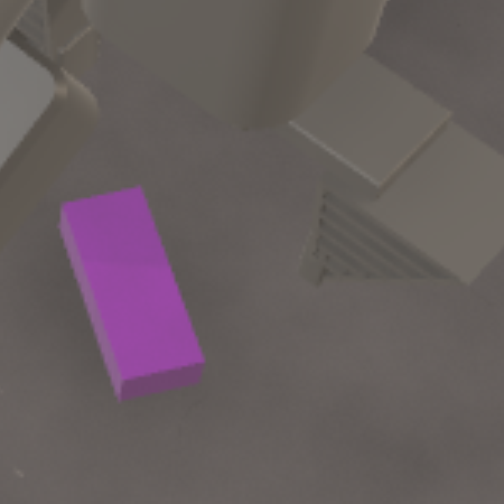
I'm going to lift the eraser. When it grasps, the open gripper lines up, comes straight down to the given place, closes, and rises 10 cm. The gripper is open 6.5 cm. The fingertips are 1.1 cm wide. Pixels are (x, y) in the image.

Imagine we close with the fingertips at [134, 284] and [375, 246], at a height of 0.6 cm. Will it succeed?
No.
